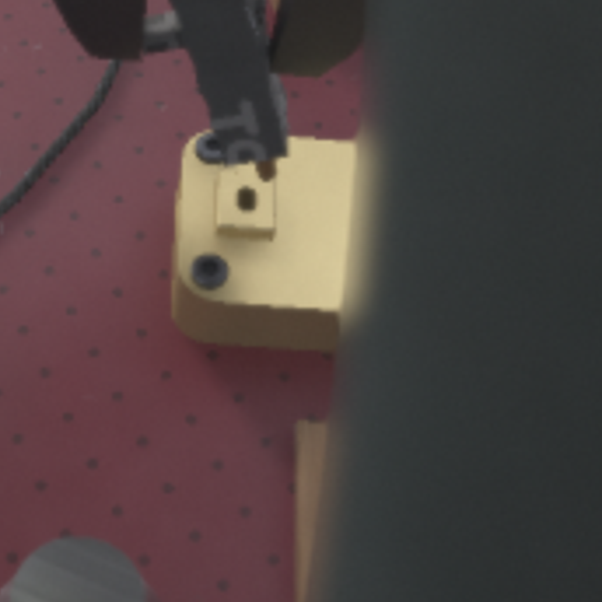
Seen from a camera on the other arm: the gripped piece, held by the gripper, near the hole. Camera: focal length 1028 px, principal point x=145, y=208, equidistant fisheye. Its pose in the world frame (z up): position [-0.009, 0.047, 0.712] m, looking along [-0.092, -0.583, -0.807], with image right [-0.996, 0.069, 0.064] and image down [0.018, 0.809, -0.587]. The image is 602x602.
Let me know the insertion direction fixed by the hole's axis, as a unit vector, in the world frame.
[0.00, 0.00, -1.00]

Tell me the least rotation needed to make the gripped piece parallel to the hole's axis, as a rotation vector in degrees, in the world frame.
[-10, -19, 0]

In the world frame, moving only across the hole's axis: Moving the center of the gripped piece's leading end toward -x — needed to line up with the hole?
no

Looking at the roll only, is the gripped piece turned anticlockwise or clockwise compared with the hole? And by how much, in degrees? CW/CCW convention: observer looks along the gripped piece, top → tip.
Can't tell exactly from this view: probably between 22 degrees clockwise and 12 degrees anticlockwise. A closer look or another angle would help.

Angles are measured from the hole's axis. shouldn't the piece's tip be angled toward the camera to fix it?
no

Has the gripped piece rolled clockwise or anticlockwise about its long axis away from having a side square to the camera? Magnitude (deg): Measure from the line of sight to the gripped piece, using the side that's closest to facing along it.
Can't tell exactly from this view: probably between 38 degrees clockwise and 4 degrees clockwise. I'd look again from closer, or from another side.

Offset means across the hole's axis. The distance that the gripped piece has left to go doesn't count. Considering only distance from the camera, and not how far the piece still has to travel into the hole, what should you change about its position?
Move it farther from the camera

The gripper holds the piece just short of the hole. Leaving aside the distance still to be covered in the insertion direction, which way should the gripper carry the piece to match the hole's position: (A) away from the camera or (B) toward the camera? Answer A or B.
A

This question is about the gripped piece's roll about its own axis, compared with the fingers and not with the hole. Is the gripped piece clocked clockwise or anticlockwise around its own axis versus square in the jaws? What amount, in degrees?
Can't tell exactly from this view: somewhere between 31 degrees clockwise and 3 degrees anticlockwise. A closer look or another angle would help.

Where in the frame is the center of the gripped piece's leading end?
x=267, y=170

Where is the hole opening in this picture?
x=246, y=199

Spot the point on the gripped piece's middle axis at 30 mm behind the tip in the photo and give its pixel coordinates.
x=227, y=33

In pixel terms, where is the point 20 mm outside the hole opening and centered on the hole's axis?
x=263, y=128

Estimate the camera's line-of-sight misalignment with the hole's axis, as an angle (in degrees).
38 degrees

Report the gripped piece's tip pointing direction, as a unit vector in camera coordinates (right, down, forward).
[0.28, 0.68, 0.68]

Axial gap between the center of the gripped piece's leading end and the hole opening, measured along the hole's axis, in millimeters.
11.6 mm

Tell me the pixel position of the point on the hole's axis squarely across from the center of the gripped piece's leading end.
x=256, y=159

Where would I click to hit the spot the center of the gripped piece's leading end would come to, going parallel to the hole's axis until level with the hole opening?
x=257, y=210

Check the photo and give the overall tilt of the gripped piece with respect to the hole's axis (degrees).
22 degrees
